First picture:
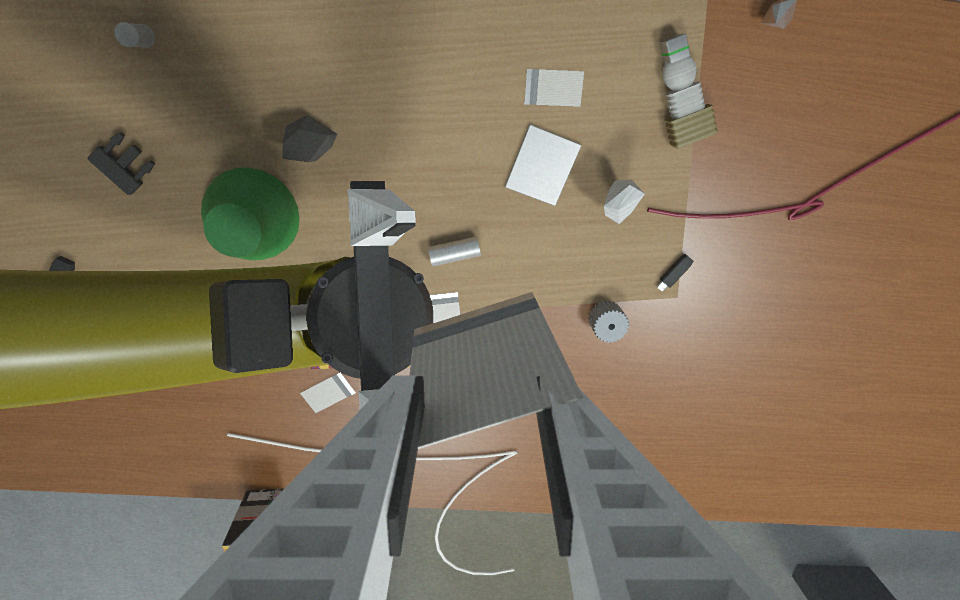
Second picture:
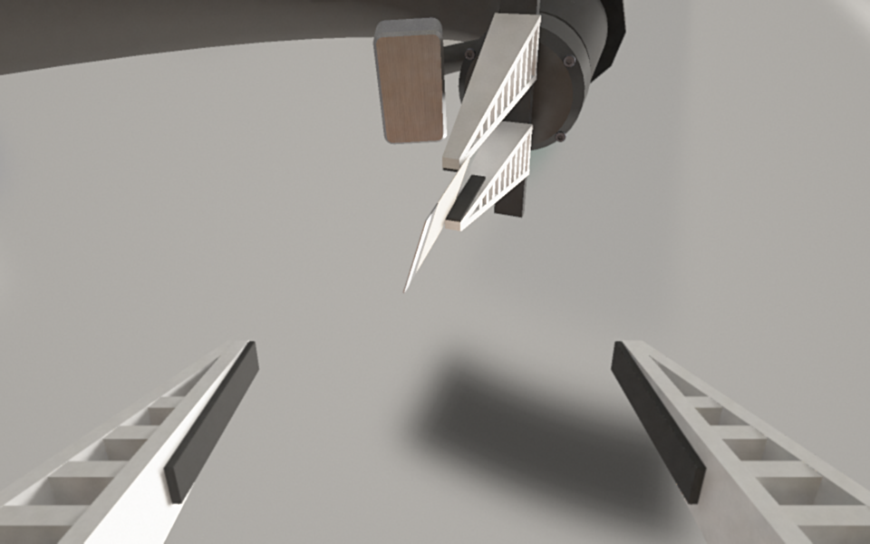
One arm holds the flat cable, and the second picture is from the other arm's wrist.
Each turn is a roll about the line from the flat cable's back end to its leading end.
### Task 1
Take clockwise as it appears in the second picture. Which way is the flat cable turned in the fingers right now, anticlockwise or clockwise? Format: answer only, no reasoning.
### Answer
clockwise
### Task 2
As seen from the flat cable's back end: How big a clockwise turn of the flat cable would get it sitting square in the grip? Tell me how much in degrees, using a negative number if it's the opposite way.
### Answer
+17
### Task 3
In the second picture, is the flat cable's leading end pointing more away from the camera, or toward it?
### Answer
toward
